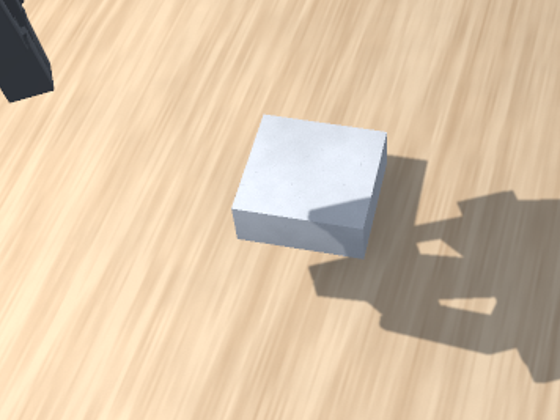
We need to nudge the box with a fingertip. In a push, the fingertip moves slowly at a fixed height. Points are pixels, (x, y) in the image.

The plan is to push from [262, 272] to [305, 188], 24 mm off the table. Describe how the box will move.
It slides along with almost no turn.
